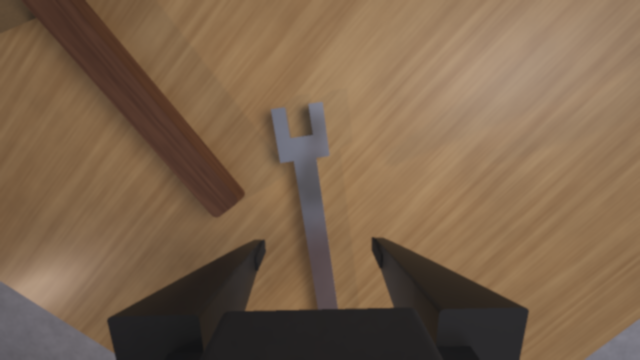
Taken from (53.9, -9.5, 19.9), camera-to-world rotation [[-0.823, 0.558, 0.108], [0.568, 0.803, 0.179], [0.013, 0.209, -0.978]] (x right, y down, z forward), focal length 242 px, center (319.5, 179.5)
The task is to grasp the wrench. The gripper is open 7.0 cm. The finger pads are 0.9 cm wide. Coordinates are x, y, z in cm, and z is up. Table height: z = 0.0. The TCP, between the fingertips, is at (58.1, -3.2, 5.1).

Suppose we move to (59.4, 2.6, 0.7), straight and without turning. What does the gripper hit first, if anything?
Nothing
